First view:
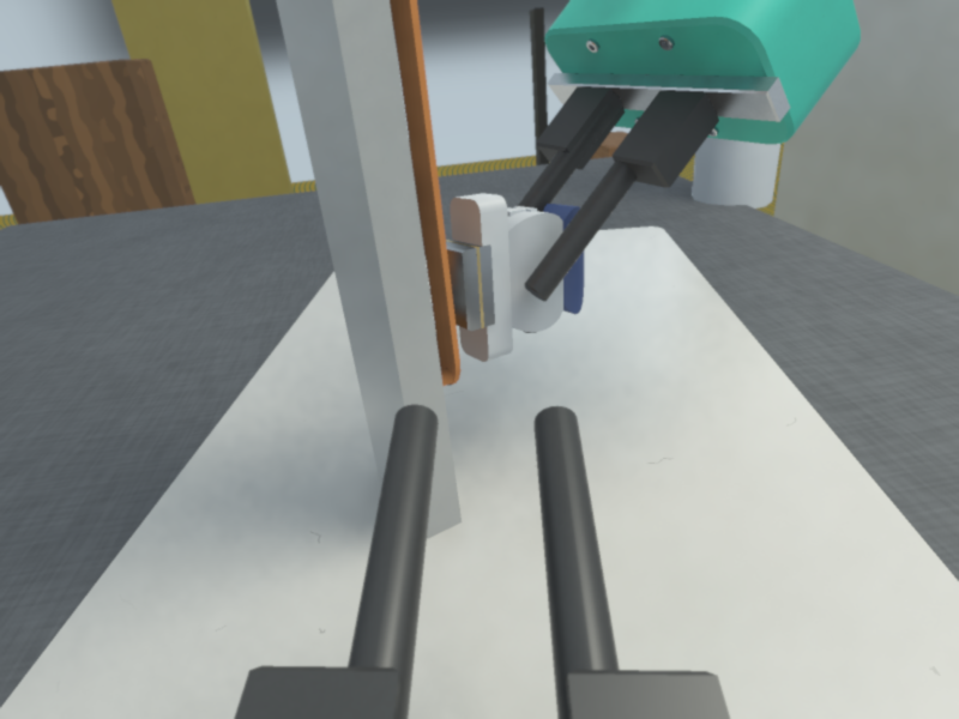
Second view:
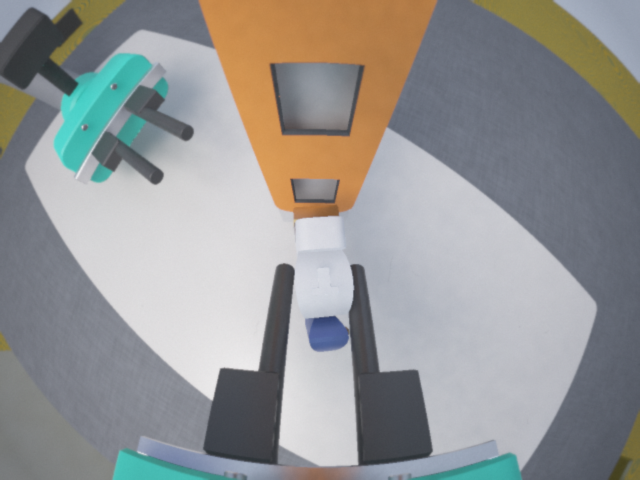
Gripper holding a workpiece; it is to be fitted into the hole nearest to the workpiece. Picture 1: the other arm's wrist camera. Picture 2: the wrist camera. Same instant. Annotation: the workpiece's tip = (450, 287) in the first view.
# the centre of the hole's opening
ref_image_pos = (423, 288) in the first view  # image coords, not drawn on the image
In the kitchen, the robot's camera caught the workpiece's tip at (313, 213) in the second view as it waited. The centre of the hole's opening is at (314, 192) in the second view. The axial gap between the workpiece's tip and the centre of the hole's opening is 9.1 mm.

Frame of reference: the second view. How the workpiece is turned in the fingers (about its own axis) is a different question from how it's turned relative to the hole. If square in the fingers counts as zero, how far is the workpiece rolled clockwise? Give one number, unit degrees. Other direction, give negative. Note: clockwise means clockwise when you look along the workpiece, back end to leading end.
+5
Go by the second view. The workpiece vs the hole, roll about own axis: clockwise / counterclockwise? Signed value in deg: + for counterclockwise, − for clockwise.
-4
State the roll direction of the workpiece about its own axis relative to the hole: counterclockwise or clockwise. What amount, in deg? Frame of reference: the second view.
clockwise, 4°
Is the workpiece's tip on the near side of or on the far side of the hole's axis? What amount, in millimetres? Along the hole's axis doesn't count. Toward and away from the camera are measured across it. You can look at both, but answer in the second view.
far side, 1.9 mm
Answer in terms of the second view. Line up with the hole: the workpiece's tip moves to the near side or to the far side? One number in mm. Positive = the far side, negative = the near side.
-1.9
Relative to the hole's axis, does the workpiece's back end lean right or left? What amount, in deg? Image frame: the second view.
right, 6°
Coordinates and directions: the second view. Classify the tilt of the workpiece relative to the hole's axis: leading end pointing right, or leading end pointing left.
left
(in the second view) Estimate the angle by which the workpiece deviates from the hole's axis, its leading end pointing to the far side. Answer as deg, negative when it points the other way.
-5
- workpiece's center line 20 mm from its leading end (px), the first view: (498, 275)
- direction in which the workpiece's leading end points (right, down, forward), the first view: [-0.80, 0.27, -0.54]
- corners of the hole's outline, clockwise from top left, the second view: (292, 179), (338, 180), (333, 202), (296, 202)
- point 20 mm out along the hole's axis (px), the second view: (314, 236)
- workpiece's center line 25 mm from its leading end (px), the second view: (318, 270)
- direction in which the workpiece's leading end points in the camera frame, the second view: [-0.09, -0.99, 0.12]
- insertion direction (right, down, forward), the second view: [0.01, -0.98, 0.21]
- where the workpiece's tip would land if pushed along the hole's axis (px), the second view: (313, 193)
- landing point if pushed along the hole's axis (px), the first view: (424, 294)
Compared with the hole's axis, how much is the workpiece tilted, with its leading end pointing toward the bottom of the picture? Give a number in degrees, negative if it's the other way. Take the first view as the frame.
-2
